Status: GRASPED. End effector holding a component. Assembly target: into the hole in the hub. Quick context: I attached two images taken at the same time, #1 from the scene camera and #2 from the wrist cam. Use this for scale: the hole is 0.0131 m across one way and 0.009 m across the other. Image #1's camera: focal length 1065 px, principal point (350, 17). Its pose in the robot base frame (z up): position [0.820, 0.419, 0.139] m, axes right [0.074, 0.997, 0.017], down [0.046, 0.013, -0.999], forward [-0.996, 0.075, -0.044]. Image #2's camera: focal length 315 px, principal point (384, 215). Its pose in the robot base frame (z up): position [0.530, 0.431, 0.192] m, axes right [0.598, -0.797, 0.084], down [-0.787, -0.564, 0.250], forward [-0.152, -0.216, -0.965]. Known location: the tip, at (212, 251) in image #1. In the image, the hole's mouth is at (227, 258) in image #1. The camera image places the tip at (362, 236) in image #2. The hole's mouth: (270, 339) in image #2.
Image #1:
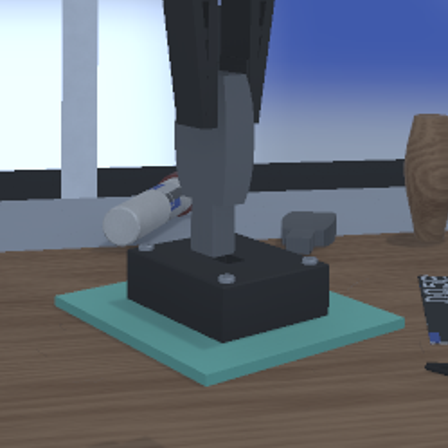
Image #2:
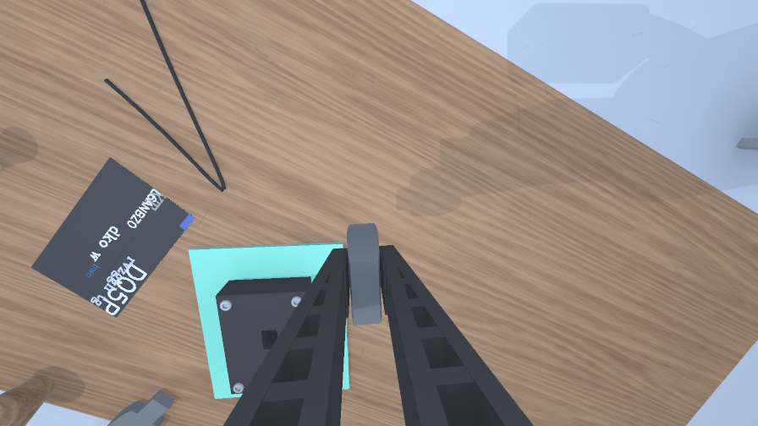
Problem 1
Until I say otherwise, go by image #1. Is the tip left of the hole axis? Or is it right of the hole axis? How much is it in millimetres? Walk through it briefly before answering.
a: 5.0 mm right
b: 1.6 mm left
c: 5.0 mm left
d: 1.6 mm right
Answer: Tip at (212, 251), hole at (227, 258)
Gap along the axis ≈ 27.2 mm
Pushed straight in, it lands at (211, 338)
Its miss has a component of 14.4 px left
Scale that way ≈ 2.87 px/mm
Offset = 14.4 / 2.87 = 5.0 mm
Answer: c
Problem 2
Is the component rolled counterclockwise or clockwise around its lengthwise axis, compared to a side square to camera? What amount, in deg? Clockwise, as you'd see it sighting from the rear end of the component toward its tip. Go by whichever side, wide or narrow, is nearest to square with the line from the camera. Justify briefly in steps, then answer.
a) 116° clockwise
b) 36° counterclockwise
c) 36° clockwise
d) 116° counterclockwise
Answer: Across its tip, its midline runs from (202, 253) to (222, 249)
Square to the camera, that would run from (199, 251) to (225, 251)
So it's rolled about 36° counterclockwise
Answer: b
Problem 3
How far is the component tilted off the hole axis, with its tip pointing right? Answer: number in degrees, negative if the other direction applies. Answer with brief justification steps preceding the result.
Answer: Tip at (212, 251)
30 mm back along its center line: (213, 154)
If it were straight, that would be at (213, 154)
The difference has a component of 0.1 px left
At about 3.29 px/mm, that's 0.1 / 3.29 = 0.0 mm
Its rear end leans asin(0.0 / 30) = 0° that way
Answer: 0
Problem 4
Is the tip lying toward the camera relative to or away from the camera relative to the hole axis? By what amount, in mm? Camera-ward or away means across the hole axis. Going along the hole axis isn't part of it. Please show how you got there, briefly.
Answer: Image #1: tip at (212, 251), hole at (227, 258)
Image #2: tip at (362, 236), hole at (270, 339)
Let g be the gap along the axis, d the offset away from image #1's camera, and s the offset to the right in image #1
s ≈ -5.0 mm
In image #1 it looks 2.2 mm out along the axis: 0.96 g + 0.26 d = 2.2
In image #2 it looks -53.3 mm out along the axis: 0.61 g + 0.78 d - 0.14 s = -53.3
Solving: g = 26.7 mm, d = -90.1 mm
Answer: 90.1 mm toward
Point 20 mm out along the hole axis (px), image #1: (227, 208)
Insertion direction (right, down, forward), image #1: [-0.02, 1.00, 0.04]
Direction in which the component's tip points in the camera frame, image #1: [-0.02, 1.00, 0.05]
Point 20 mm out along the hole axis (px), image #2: (260, 363)
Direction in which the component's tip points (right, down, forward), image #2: [-0.09, -0.25, 0.96]
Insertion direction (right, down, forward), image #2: [-0.08, -0.25, 0.96]
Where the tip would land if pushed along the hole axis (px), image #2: (361, 220)
